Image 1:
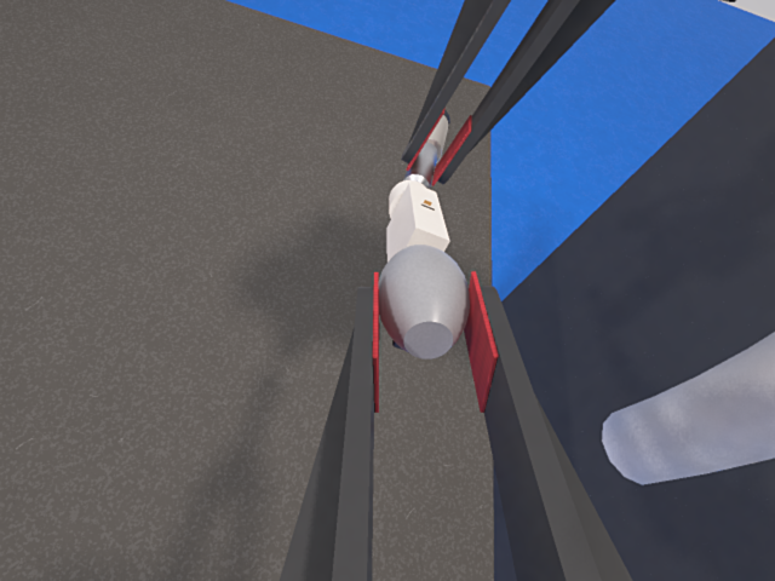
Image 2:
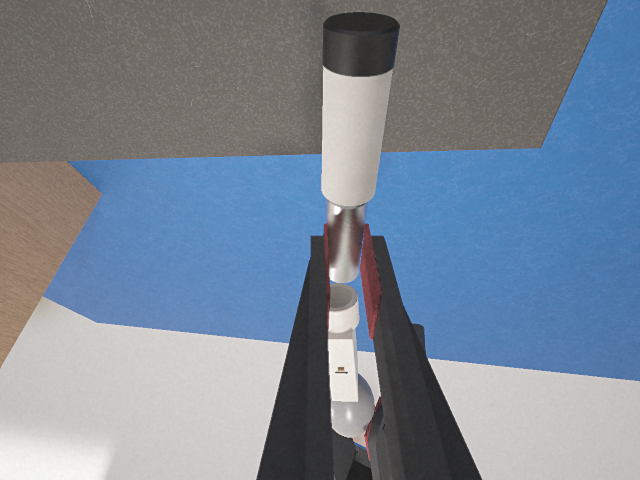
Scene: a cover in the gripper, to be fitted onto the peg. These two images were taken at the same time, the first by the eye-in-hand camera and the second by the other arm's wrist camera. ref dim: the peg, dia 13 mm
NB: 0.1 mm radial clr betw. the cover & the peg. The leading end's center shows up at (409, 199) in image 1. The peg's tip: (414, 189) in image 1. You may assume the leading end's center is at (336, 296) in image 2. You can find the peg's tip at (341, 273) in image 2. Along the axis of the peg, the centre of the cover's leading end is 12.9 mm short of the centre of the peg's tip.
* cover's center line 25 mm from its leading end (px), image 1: (412, 224)
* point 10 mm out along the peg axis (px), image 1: (411, 200)
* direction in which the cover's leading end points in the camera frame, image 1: [0.01, -0.55, 0.84]
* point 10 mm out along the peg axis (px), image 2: (340, 288)
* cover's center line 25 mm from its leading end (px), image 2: (341, 339)
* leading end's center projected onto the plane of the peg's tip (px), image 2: (337, 276)
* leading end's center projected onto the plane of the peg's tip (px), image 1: (413, 185)

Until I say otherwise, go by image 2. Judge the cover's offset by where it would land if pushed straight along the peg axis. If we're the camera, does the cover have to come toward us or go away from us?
away from us

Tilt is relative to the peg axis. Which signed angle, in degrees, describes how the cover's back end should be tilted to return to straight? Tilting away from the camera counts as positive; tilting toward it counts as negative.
+12°

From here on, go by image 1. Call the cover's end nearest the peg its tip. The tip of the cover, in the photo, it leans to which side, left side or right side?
left

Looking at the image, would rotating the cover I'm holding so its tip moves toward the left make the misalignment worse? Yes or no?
Yes

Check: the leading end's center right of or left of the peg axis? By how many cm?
0.11 cm left

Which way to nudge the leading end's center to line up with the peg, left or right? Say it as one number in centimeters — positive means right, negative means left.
0.11
